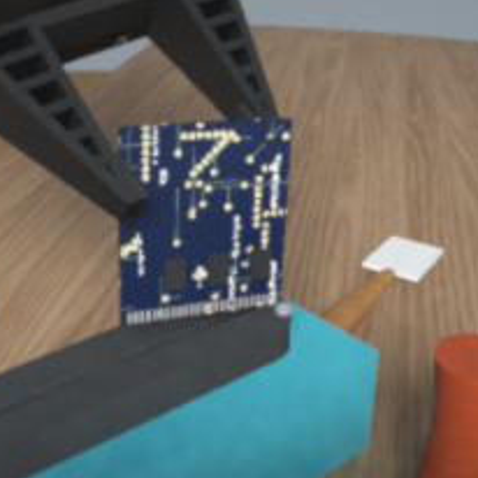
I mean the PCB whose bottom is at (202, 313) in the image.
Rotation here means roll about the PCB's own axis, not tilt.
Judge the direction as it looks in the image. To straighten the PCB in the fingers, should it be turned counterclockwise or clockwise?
Counterclockwise

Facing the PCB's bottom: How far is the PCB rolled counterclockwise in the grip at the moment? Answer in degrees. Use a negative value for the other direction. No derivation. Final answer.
16

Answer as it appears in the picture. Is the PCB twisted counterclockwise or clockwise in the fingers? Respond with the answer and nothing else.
Clockwise

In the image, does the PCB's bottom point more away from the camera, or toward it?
Away
